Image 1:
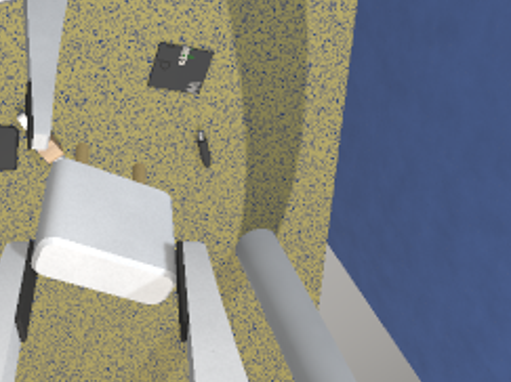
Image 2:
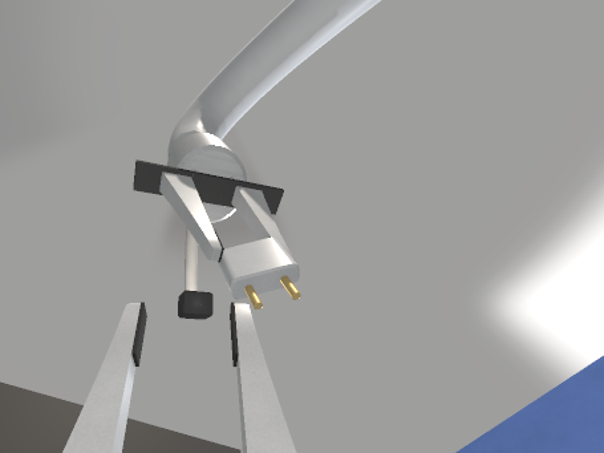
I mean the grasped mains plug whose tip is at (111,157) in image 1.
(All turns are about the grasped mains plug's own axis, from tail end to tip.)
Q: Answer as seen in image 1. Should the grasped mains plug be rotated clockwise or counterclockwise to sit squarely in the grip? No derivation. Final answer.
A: Counterclockwise

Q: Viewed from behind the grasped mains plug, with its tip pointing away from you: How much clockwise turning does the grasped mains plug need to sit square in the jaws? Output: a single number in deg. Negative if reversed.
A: -23.1
